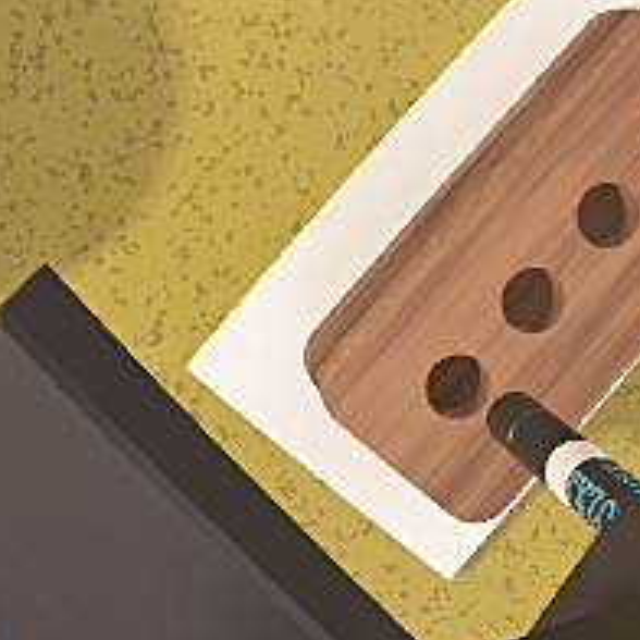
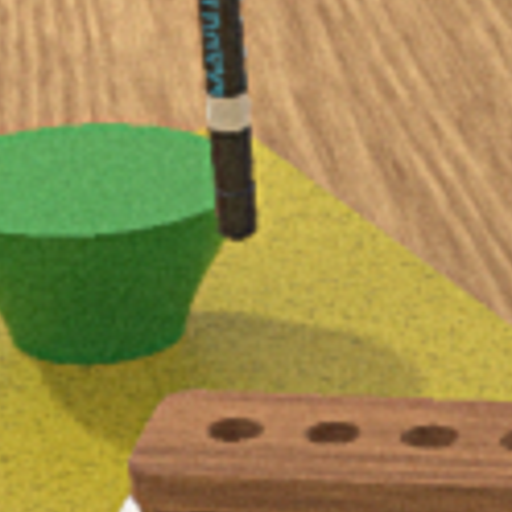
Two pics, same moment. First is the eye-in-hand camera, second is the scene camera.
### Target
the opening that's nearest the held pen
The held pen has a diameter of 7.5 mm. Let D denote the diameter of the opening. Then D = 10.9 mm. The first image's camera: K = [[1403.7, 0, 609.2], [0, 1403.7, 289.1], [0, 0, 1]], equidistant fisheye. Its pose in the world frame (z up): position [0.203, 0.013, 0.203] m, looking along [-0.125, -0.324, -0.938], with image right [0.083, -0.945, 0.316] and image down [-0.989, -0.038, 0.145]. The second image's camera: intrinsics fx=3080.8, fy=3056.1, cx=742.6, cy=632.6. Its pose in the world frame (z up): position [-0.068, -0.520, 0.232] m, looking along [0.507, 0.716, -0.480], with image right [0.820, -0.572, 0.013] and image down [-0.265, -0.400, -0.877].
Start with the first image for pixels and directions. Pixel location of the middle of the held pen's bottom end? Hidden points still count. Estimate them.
(510, 416)
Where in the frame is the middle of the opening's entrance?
(458, 387)
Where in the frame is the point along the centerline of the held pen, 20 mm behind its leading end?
(566, 463)
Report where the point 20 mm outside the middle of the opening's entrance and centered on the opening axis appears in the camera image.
(487, 415)
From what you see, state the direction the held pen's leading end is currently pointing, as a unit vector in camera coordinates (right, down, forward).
[-0.40, -0.20, 0.89]
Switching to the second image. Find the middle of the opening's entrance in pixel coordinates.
(234, 429)
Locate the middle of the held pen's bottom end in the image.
(238, 234)
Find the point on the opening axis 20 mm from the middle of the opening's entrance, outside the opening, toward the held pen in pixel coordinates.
(227, 331)
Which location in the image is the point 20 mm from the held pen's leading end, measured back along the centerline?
(230, 135)
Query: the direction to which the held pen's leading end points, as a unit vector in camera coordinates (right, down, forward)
[-0.02, 0.82, 0.58]
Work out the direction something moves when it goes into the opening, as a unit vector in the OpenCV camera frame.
[-0.01, 0.88, 0.48]
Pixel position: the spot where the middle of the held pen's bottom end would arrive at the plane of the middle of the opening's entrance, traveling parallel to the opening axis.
(251, 421)
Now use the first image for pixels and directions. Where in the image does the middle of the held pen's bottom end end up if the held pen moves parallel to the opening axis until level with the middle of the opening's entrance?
(451, 361)
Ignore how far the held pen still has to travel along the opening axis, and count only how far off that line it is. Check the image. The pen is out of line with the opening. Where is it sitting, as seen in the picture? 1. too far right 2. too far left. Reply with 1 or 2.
2
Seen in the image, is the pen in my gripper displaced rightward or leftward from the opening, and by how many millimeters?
Leftward, 1 mm
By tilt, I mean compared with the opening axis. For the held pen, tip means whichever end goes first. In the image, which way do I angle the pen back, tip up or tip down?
Tip down
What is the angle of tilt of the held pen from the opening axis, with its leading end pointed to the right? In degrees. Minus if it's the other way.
-5
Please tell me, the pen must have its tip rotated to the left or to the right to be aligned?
To the right.
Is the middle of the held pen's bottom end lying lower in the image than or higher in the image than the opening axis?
Higher
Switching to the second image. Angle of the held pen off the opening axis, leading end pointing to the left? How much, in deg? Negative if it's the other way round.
-1
